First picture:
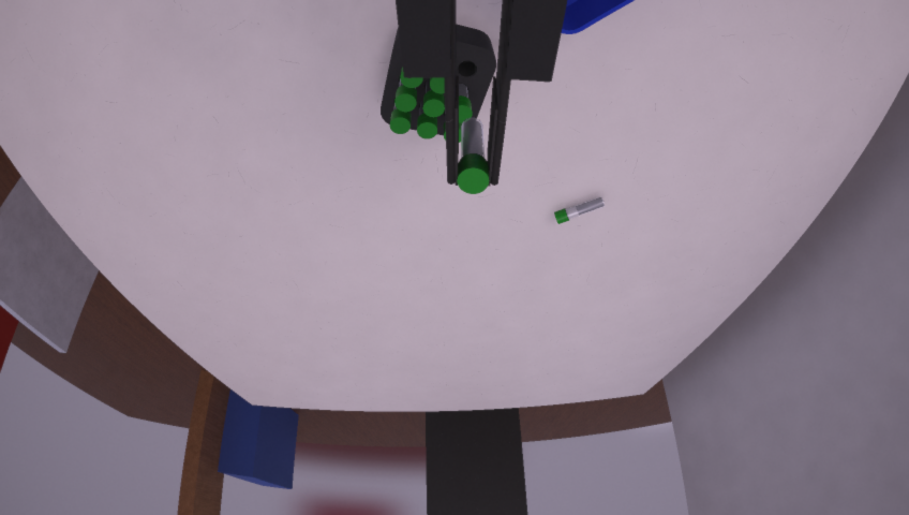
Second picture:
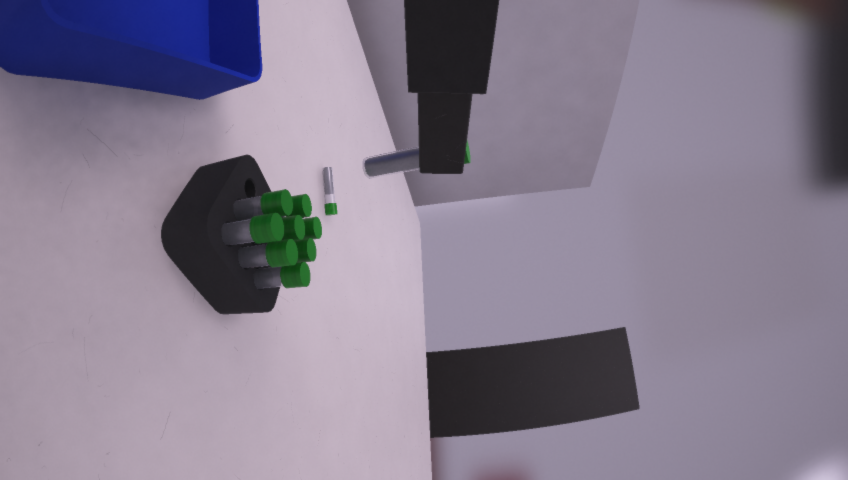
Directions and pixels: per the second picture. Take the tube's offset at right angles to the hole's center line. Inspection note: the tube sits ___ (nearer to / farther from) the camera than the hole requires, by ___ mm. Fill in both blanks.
Nearer to, 1.9 mm
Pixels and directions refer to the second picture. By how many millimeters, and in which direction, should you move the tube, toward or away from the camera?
1.9 mm away from the camera
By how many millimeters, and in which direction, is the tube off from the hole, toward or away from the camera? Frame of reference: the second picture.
1.9 mm toward the camera
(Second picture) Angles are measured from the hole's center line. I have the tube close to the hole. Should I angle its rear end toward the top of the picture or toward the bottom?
Bottom
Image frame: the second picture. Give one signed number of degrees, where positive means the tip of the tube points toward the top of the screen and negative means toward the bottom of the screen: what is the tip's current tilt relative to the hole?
-3
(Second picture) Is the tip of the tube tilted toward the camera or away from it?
away
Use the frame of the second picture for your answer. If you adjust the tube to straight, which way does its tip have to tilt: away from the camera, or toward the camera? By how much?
Toward the camera, 8 degrees
